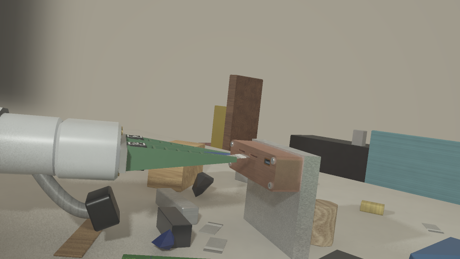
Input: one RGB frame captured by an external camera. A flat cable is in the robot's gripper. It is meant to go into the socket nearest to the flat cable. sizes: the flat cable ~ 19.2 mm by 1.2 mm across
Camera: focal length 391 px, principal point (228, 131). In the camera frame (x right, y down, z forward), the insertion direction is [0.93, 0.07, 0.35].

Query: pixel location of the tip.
(246, 155)
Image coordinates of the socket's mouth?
(253, 155)
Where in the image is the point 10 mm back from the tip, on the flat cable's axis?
(237, 156)
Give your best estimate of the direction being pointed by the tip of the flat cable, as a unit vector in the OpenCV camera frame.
[0.94, -0.06, 0.35]
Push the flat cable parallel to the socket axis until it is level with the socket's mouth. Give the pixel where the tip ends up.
(253, 156)
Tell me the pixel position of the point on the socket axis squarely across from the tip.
(246, 155)
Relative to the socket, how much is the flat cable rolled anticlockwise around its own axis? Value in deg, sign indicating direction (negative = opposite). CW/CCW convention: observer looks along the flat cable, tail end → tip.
0.3
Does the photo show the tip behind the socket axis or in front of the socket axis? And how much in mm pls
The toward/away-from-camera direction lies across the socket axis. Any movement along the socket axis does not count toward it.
Can't tell exactly from this view: somewhere between 4.0 mm in front and 8.0 mm behind. I'd look again from closer, or from another side.
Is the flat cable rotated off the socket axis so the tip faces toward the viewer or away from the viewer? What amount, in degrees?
Toward, 0.7 degrees
